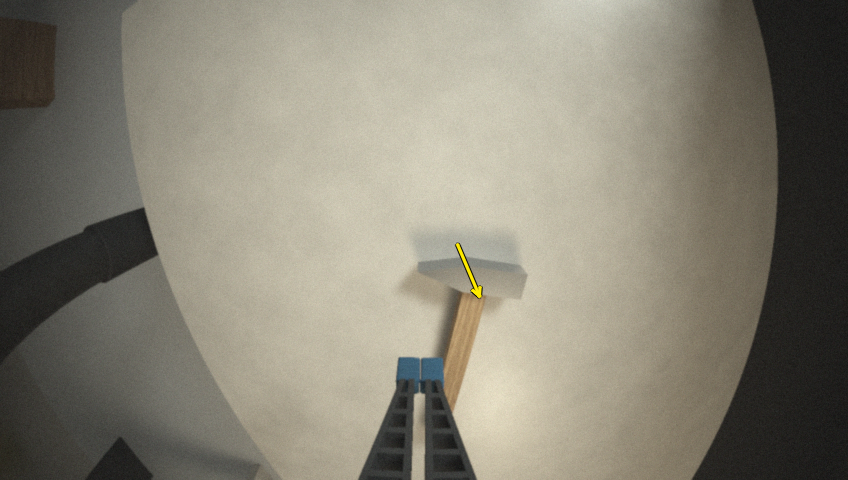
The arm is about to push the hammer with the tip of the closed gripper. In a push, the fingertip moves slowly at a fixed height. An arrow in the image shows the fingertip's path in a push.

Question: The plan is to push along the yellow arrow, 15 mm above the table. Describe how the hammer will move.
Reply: It slides along with almost no turn.

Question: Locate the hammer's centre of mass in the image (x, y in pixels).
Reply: [476, 290]
